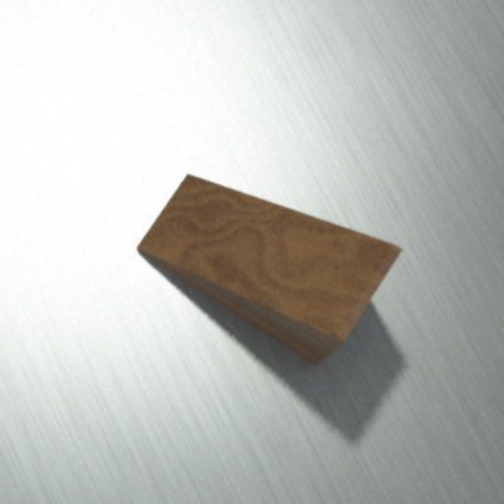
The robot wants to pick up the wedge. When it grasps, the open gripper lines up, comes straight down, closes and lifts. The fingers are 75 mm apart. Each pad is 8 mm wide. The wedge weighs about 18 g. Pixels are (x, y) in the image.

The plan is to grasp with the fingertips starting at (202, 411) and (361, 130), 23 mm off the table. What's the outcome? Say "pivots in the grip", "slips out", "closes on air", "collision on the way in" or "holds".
holds
